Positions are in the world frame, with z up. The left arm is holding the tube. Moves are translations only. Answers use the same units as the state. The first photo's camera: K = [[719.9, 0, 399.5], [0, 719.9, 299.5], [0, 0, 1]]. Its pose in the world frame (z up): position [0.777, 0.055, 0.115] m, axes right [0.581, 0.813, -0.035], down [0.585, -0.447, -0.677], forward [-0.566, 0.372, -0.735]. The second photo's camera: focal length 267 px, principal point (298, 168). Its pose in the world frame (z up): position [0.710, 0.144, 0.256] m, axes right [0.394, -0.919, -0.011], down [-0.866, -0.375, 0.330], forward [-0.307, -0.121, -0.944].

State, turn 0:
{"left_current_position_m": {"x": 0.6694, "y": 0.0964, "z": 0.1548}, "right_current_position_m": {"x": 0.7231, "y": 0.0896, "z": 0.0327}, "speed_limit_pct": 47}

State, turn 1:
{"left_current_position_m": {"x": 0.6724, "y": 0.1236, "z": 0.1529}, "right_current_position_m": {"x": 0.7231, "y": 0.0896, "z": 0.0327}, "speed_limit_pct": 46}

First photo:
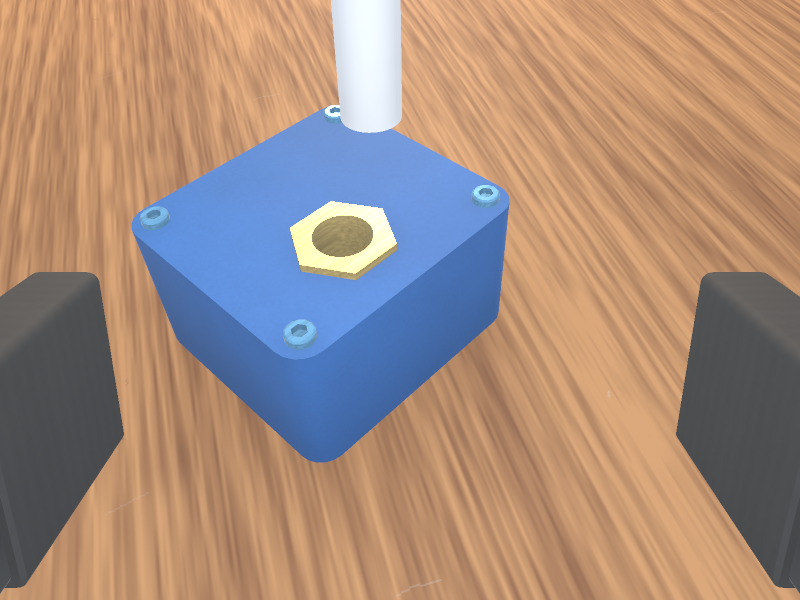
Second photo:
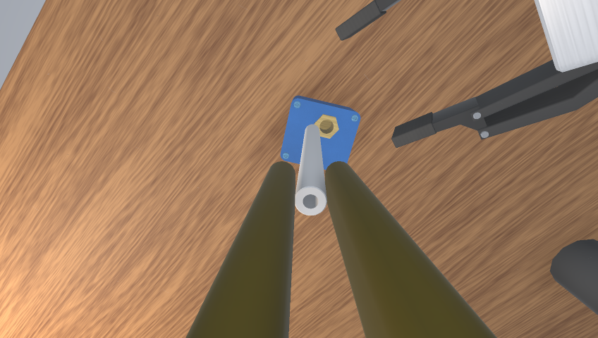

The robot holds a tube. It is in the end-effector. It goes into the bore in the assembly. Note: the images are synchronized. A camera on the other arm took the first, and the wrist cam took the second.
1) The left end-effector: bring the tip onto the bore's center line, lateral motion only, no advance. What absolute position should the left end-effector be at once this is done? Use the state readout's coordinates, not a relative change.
{"x": 0.6781, "y": 0.1111, "z": 0.1529}
